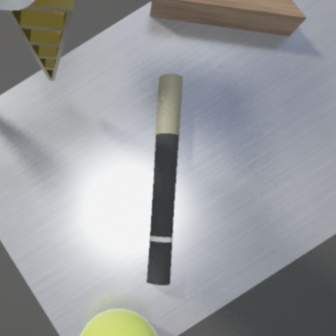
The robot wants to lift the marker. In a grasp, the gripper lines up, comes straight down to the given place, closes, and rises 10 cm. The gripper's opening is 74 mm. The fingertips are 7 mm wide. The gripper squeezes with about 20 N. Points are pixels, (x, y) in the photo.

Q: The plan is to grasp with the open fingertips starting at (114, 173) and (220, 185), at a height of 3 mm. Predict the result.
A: It's held firmly, and lifts cleanly.
